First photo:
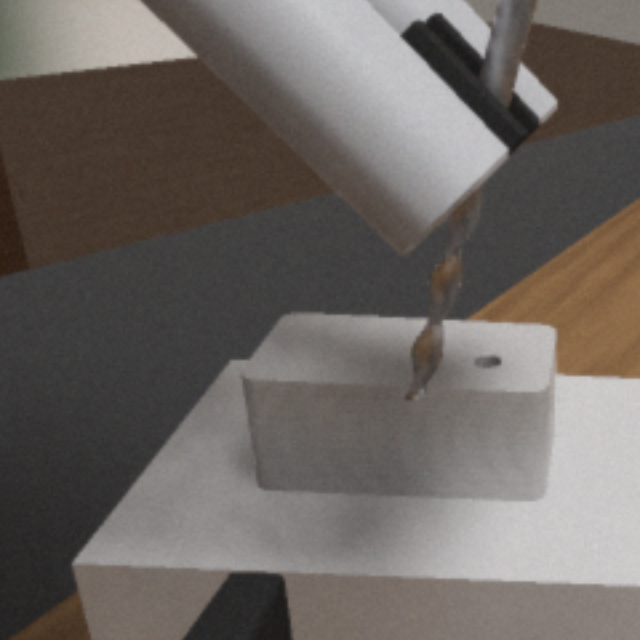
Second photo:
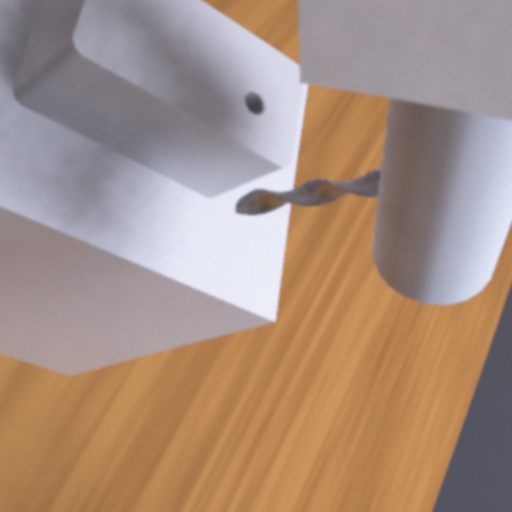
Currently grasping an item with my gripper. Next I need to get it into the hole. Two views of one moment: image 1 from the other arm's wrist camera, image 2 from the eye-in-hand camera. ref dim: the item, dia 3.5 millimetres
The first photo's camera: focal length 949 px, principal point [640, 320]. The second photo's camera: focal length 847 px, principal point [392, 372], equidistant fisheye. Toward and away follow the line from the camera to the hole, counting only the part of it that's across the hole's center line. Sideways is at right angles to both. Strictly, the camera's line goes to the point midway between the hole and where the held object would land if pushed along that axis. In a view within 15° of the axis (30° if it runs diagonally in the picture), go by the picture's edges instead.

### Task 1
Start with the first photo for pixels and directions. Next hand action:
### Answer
Tilt the item's back end 14 degrees left and 4 degrees away from the camera, pivoting on its leading end. Move the item 9.0 mm right and 21.4 mm away from the camera. Then push it straight in.
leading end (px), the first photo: [415, 394]
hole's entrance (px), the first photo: [487, 359]
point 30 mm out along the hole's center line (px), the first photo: [485, 152]
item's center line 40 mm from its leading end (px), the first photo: [502, 61]
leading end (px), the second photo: [240, 204]
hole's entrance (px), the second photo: [255, 102]
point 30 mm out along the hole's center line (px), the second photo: [407, 29]
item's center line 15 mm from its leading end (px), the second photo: [339, 188]
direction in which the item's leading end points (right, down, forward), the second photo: [-0.90, 0.04, 0.43]
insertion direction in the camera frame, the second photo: [-0.77, 0.13, 0.63]
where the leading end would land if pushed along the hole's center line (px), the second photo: [205, 219]
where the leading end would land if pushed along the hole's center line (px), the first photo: [418, 449]
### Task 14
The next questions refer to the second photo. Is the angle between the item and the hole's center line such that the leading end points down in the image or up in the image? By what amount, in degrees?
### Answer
up, 11 degrees
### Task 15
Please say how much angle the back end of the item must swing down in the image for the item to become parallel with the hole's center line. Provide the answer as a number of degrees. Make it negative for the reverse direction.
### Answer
-11
